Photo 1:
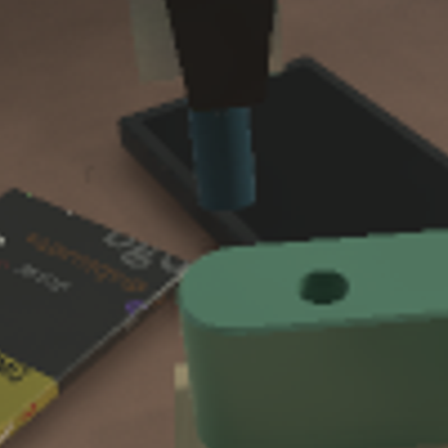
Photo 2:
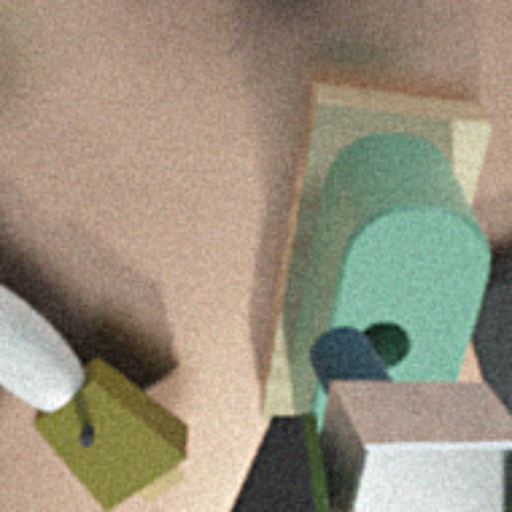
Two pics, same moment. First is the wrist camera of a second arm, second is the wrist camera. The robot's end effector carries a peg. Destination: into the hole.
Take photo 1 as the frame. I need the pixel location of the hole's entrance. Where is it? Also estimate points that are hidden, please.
(322, 287)

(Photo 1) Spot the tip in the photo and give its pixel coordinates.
(227, 199)

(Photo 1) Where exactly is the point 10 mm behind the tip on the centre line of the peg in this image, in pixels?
(220, 137)

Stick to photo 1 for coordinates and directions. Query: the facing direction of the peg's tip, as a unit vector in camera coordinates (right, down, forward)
[0.06, 0.88, 0.46]

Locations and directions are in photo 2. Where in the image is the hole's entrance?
(382, 345)

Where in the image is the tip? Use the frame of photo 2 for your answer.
(339, 353)

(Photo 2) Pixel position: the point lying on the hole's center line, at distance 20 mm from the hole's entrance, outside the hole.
(399, 411)

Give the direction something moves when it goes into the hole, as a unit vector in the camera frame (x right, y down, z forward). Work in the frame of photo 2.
[-0.02, -0.52, 0.86]

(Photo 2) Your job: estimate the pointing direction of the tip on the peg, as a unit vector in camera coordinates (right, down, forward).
[-0.21, -0.52, 0.83]

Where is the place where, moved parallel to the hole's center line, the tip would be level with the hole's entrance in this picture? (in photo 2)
(322, 257)

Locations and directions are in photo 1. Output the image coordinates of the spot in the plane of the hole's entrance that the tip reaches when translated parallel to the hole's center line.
(241, 343)

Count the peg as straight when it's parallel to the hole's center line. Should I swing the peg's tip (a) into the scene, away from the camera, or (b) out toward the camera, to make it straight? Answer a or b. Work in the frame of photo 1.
a

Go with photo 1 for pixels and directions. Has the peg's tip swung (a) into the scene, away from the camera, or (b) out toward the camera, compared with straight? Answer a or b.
b

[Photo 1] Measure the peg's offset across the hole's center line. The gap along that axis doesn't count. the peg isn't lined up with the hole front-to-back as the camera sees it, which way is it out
forward, toward the camera

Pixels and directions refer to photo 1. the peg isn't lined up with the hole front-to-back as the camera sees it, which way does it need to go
back, away from the camera
